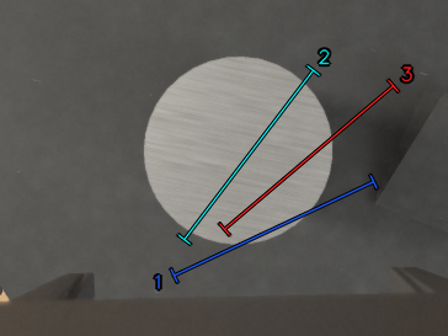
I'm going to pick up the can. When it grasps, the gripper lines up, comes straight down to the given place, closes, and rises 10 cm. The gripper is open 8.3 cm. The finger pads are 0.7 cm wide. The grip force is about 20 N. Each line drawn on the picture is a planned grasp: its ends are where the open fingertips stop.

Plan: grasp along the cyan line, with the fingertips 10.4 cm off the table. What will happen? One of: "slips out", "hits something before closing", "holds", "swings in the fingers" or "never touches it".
holds
